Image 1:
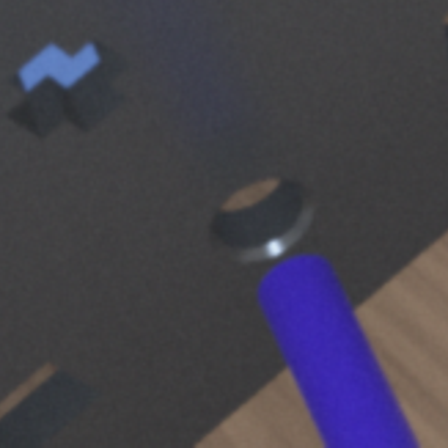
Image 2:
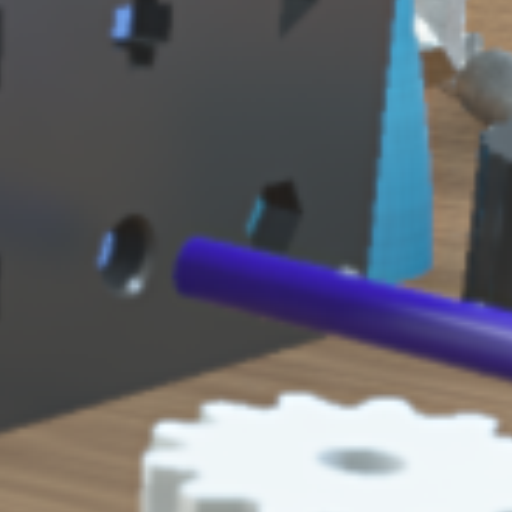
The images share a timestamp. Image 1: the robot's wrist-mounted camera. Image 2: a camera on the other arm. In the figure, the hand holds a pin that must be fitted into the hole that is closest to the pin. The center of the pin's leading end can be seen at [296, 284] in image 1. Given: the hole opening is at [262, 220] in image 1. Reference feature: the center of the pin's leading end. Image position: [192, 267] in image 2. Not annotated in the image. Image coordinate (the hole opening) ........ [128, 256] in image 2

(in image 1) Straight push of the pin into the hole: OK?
Yes. It's lined up and straight, so push it straight in.
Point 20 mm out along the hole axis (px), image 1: [343, 394]
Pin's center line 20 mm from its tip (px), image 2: [353, 308]
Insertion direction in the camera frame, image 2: [-0.67, -0.28, 0.69]
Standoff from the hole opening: 8.3 mm
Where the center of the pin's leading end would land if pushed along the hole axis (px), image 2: [131, 252]
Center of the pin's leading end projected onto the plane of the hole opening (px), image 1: [263, 215]
